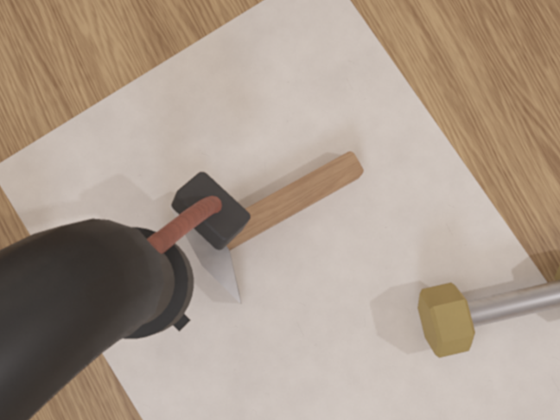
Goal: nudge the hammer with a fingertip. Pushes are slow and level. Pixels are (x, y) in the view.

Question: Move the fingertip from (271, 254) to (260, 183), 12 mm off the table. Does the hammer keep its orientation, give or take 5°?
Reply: No
